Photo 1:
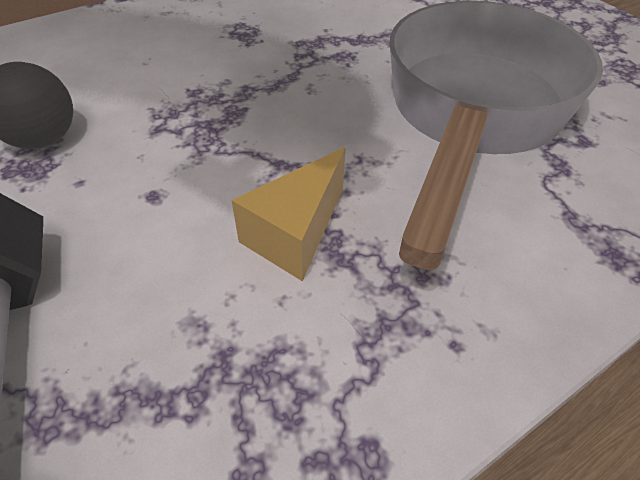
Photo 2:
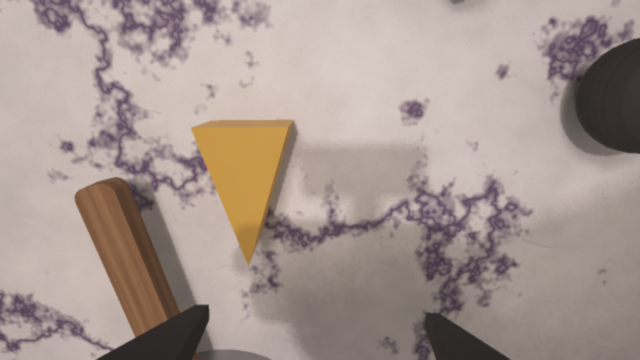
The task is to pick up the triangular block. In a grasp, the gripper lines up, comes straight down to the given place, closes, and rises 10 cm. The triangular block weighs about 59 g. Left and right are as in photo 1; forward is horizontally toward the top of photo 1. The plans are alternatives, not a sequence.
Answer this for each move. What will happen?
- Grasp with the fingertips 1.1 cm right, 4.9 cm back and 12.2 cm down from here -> It's held firmly, and lifts cleanly.
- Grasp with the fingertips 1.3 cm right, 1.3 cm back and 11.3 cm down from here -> A finger hits the triangular block on the way in.
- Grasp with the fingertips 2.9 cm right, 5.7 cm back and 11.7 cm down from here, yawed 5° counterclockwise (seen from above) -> A finger hits the triangular block on the way in.
